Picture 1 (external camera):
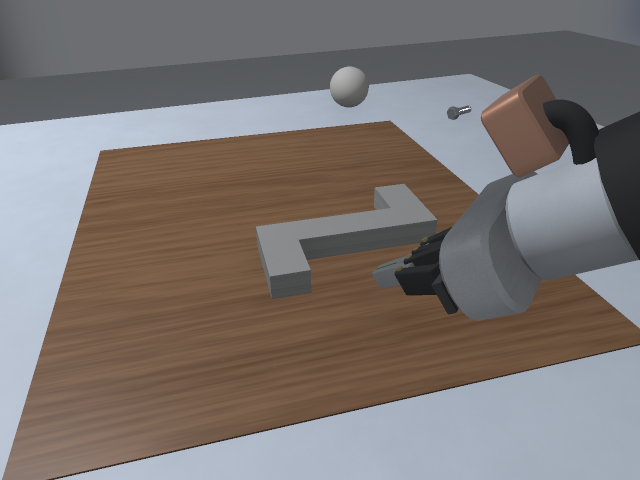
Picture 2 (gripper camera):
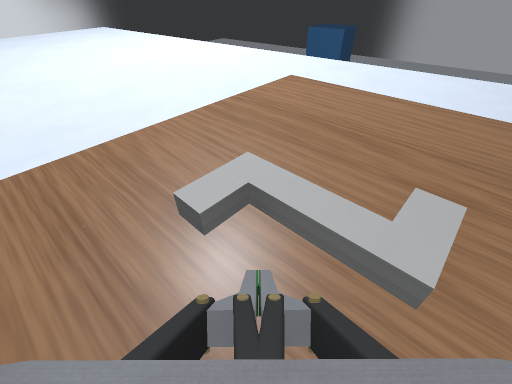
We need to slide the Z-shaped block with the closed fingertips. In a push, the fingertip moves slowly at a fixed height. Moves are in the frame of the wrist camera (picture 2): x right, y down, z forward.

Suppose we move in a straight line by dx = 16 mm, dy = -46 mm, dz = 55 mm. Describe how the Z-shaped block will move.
It slides, and turns clockwise by about 15° (seen from above).
